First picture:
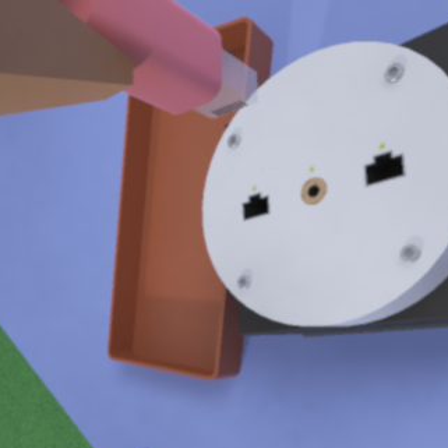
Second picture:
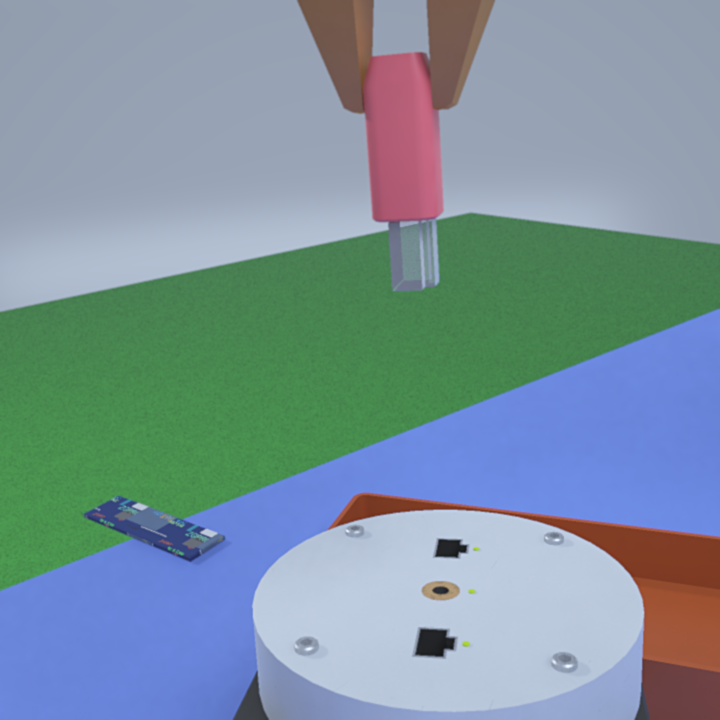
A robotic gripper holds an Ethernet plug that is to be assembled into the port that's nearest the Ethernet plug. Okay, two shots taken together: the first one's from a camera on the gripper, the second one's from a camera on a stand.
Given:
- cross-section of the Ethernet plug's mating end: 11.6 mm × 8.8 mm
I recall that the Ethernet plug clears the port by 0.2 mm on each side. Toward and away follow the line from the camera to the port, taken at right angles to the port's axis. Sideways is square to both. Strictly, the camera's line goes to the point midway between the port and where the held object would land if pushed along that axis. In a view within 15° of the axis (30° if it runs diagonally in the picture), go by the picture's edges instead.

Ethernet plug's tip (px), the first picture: x=234, y=96
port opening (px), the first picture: x=384, y=170
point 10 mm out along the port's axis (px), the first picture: x=372, y=164
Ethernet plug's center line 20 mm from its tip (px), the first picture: x=179, y=65
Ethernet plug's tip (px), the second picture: x=412, y=285
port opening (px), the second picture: x=431, y=642
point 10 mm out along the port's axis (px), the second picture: x=430, y=606
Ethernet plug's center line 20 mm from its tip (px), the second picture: x=407, y=194
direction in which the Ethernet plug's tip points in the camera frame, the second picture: [0.08, 0.96, 0.28]
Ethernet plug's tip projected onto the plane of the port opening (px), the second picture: x=424, y=642
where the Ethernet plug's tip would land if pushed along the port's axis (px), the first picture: x=384, y=175
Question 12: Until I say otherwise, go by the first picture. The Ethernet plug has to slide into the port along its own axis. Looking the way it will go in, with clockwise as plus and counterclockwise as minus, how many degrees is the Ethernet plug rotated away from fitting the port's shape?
+4°
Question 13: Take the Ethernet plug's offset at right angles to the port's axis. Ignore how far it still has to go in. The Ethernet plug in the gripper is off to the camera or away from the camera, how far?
To the camera, 1.3 mm.
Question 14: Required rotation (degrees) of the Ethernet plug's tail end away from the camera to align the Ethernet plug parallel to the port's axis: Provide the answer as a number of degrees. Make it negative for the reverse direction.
+3
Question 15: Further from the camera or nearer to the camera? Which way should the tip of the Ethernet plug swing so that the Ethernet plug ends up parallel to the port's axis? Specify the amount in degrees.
3° nearer
